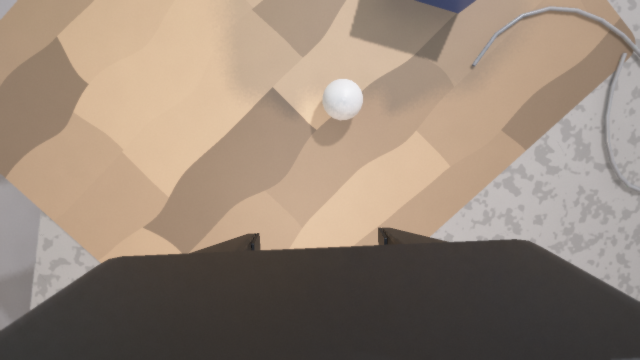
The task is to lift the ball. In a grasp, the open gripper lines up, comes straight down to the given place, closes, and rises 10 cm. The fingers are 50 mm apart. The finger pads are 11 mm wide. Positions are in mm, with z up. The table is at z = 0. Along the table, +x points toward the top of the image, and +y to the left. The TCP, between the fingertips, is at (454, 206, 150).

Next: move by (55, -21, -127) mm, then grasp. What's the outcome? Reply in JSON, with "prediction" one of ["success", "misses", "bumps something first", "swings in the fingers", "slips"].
{"prediction": "slips"}

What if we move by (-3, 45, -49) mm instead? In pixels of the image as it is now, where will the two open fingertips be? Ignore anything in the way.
(191, 221) and (282, 218)

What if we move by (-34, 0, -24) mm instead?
(269, 294) and (368, 290)

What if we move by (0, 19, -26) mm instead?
(229, 227) and (330, 223)

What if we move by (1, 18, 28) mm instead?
(196, 270) and (340, 263)

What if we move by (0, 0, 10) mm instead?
(256, 253) and (382, 248)

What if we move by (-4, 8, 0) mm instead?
(242, 254) and (360, 249)

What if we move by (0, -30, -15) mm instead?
(330, 233) and (437, 229)

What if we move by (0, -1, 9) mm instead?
(258, 251) and (383, 245)
